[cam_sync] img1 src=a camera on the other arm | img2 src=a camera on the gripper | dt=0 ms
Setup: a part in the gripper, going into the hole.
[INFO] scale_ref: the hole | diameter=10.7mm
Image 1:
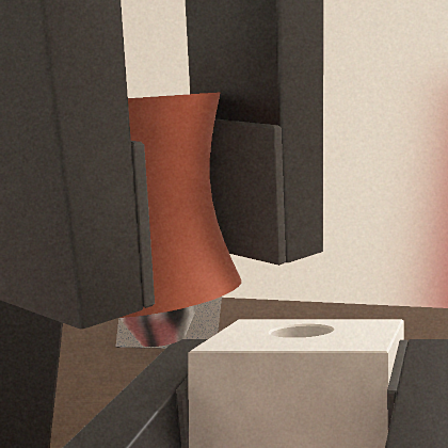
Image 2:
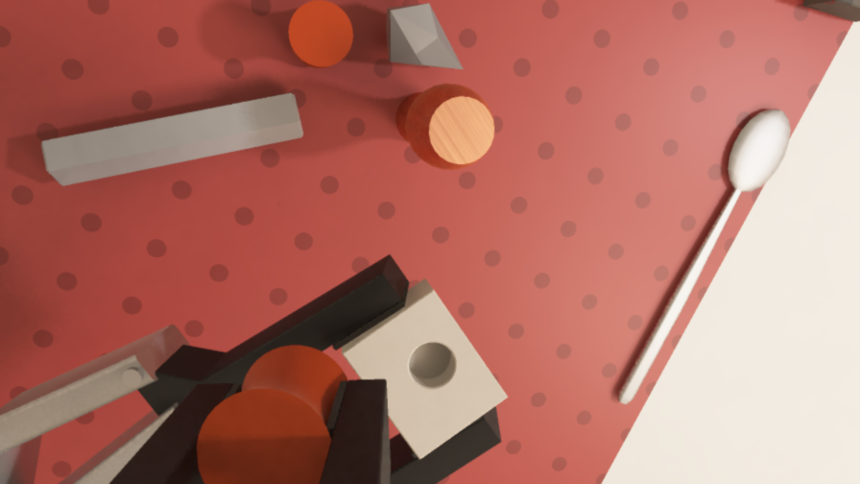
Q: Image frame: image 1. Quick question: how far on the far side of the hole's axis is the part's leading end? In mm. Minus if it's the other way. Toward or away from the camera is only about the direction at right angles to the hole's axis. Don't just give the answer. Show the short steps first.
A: Image 1: tip at [163, 339], hole at [301, 330]
Image 2: tip at [302, 388], hole at [432, 365]
Let g be the gap along the axis, d the offset away from image 1's camera, and s the offset to the right in image 1
s ≈ -21.0 mm
In image 1 it looks -0.4 mm out along the axis: 0.98 g + 0.21 d + 0.02 s = -0.4
In image 2 it looks -27.9 mm across the axis (right is positive): 0.89 d + 0.47 s = -27.9
Solving: g = 4.4 mm, d = -20.3 mm
Final answer: -20.3

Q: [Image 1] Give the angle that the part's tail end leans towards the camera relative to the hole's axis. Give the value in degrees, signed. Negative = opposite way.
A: 5

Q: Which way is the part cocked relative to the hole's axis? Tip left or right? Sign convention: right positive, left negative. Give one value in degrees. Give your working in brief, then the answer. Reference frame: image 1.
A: Tip at [163, 339]
30 mm back along its center line: [136, 131]
If it were straight, that would be at [161, 130]
The difference has a component of 22.9 px left
At about 7.69 px/mm, that's 22.9 / 7.69 = 3.0 mm
Its tail end leans asin(3.0 / 30) = 6° that way, so its tip points right
Final answer: 6
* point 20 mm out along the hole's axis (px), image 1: [301, 217]
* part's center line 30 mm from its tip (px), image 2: [271, 443]
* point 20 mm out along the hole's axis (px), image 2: [445, 393]
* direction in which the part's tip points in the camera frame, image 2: [0.00, -0.12, 0.99]
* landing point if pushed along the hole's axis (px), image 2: [303, 382]
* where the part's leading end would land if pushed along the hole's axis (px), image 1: [163, 369]

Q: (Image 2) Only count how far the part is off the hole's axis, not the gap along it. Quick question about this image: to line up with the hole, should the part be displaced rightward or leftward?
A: It should be displaced rightward.
